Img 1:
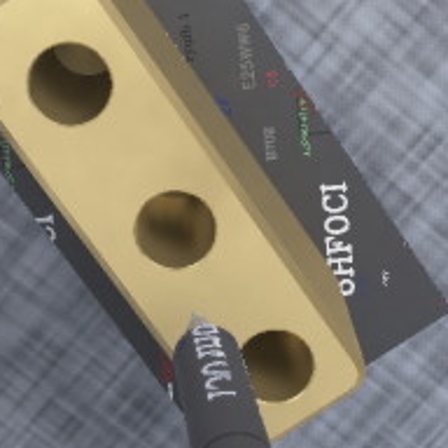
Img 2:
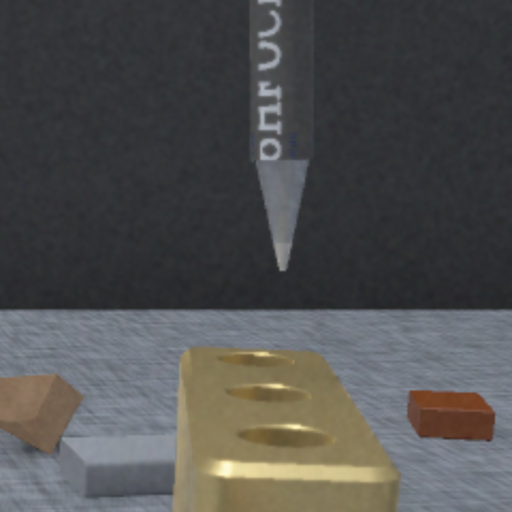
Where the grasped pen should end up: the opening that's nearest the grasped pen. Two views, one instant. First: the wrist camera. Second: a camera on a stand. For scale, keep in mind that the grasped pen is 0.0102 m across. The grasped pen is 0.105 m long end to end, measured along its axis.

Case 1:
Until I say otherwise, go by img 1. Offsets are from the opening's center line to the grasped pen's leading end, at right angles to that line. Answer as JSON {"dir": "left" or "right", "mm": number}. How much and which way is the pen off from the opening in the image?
{"dir": "right", "mm": 3.3}

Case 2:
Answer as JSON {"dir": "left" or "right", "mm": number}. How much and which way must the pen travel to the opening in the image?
{"dir": "left", "mm": 3.3}

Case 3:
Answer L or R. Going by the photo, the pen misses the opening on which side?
R

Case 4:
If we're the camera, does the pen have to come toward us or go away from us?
toward us

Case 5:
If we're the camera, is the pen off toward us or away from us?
away from us

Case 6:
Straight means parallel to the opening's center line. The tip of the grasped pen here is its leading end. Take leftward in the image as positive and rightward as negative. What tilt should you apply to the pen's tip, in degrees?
-5°

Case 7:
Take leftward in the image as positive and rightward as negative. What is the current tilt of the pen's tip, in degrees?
5°

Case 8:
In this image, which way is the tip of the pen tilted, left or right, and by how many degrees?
Left, 5 degrees
